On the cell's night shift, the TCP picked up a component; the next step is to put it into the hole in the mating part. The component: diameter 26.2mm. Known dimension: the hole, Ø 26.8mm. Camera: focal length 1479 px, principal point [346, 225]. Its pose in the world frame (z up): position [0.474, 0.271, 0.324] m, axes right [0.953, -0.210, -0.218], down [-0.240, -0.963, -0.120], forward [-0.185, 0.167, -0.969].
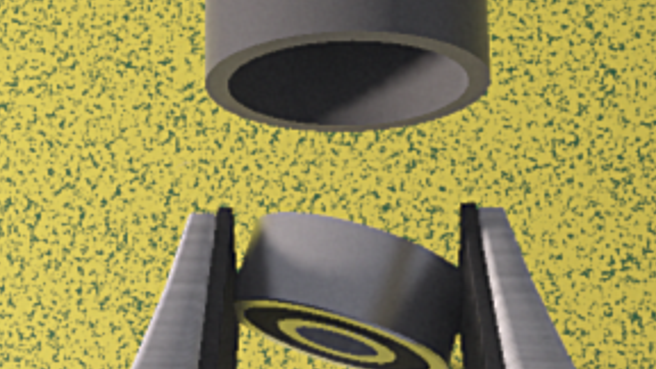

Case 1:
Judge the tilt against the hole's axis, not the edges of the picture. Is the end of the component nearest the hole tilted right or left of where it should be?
right

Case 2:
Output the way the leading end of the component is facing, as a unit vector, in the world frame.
[0.43, 0.87, -0.23]

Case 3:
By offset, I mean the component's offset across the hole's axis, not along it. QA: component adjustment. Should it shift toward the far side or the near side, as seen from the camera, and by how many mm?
Near side, 12.2 mm

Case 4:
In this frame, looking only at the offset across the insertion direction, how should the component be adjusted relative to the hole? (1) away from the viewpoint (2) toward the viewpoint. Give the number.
2

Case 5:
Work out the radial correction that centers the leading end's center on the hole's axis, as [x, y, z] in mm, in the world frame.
[1.7, 1.3, 12.1]

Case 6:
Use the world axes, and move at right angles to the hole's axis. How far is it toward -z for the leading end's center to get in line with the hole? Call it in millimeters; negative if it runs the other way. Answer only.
-12.1

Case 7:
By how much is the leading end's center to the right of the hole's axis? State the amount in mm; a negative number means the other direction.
1.1

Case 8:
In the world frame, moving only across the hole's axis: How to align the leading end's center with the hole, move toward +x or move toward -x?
+x

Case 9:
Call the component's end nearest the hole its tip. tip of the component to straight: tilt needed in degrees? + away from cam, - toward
-3°

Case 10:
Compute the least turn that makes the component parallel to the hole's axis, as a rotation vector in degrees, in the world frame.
[6, 1, 16]

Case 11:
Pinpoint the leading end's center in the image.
[361, 257]

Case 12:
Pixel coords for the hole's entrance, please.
[347, 86]

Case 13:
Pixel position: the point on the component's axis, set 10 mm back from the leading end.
[337, 338]

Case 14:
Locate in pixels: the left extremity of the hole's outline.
[227, 89]

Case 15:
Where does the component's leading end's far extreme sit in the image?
[360, 287]

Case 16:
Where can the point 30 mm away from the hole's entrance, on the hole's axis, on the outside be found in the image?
[353, 352]

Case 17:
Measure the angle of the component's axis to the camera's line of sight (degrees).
74

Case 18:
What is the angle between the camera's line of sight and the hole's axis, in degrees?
70
